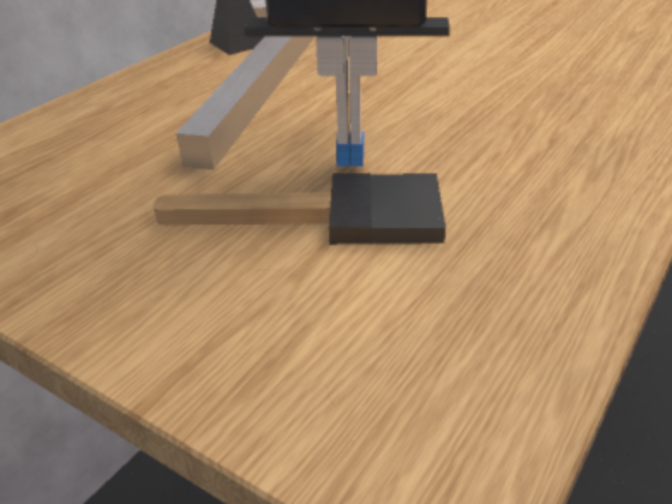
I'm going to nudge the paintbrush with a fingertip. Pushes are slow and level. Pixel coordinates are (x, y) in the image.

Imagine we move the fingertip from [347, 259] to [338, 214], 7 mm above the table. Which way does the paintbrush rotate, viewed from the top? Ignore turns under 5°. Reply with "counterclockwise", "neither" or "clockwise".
neither

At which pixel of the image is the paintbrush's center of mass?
[336, 207]

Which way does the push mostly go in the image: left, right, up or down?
up
